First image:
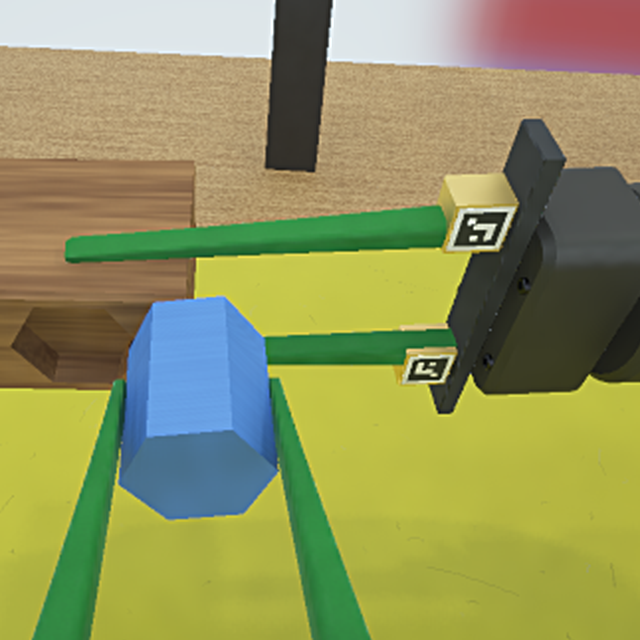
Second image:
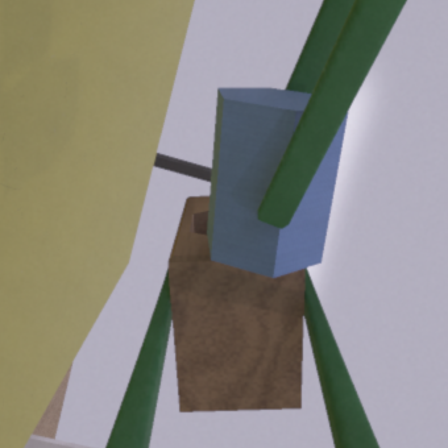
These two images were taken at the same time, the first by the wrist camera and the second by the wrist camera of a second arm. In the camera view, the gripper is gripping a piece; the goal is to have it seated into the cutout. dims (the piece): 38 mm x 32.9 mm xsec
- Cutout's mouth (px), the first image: (77, 348)
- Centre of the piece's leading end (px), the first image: (196, 344)
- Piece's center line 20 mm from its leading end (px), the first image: (196, 397)
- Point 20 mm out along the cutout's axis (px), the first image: (67, 404)
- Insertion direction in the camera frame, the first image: [0.03, -0.77, 0.64]
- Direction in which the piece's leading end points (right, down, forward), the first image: [-0.02, -0.69, 0.72]
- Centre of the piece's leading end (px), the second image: (261, 247)
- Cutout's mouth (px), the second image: (236, 221)
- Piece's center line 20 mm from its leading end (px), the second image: (269, 186)
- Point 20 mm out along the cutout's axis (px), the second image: (235, 169)
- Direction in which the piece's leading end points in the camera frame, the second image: [-0.10, 0.92, 0.39]
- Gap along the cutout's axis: 4.0 mm
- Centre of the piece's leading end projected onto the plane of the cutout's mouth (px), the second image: (261, 259)
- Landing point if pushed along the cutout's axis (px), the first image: (196, 333)
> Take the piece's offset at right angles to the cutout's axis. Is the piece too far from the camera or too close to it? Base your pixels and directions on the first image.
Too close to the camera, by 12.8 mm.
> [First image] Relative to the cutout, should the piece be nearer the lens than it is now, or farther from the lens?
Farther
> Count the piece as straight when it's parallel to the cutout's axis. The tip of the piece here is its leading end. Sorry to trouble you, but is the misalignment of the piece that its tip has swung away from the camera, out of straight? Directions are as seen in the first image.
Yes
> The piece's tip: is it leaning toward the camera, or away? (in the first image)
away
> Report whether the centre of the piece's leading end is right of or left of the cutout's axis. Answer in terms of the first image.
Right
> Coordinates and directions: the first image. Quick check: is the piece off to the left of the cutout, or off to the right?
It's off to the right.
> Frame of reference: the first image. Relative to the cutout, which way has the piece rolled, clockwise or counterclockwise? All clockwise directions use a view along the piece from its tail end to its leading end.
Counterclockwise
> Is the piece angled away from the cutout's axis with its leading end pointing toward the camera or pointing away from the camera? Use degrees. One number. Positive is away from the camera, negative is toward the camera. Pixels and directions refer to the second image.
2.7
